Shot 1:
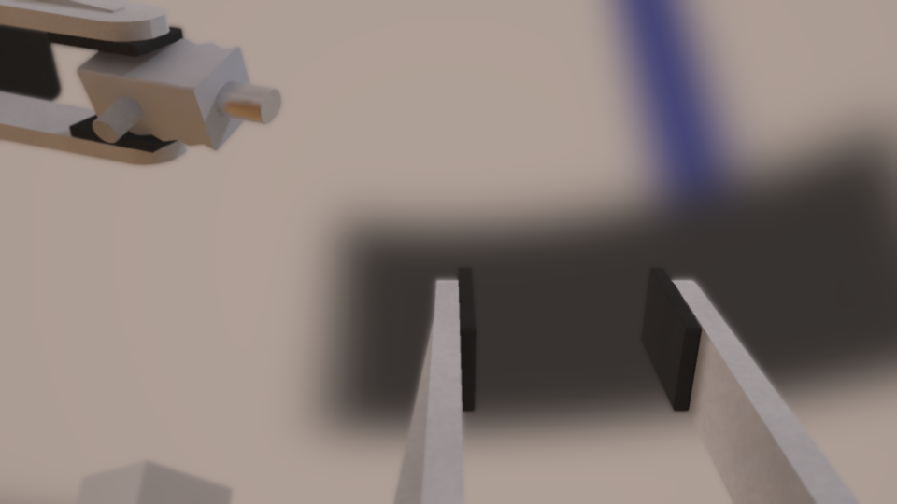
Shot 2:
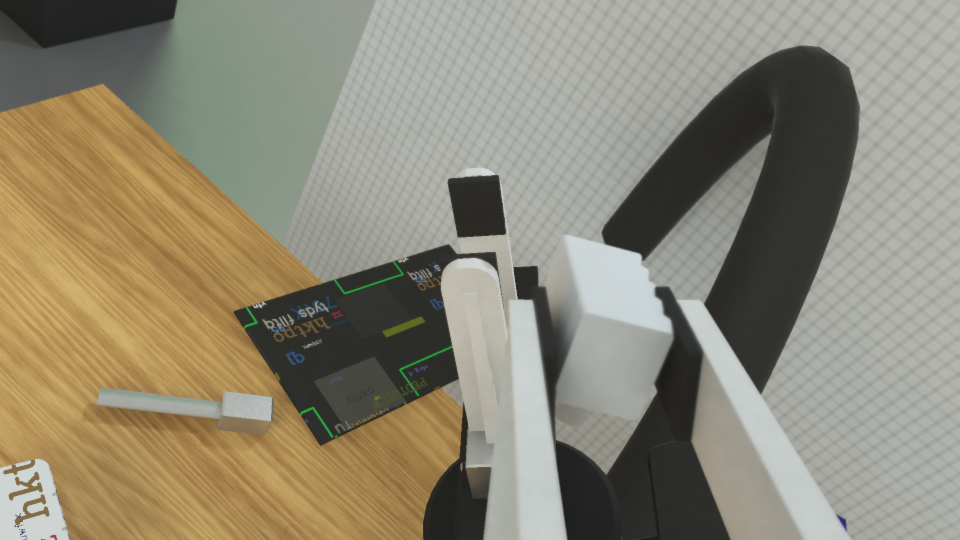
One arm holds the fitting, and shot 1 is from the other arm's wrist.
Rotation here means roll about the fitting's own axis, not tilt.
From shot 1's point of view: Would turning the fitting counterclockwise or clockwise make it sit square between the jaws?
Clockwise
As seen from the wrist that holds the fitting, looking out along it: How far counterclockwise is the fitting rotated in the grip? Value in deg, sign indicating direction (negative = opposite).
-16
